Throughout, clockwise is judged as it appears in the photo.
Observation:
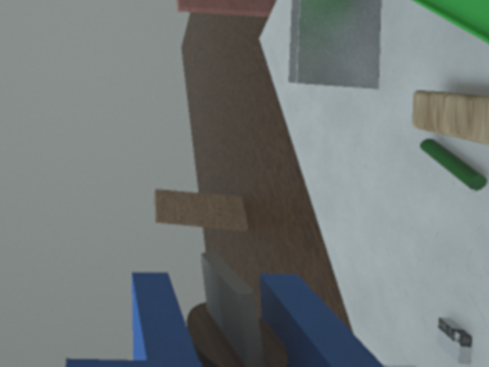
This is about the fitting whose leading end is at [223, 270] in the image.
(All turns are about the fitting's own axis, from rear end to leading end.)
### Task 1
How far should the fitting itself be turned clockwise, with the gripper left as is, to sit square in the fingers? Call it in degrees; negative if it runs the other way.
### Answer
4
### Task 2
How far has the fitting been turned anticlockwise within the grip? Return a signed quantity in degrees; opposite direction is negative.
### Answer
4
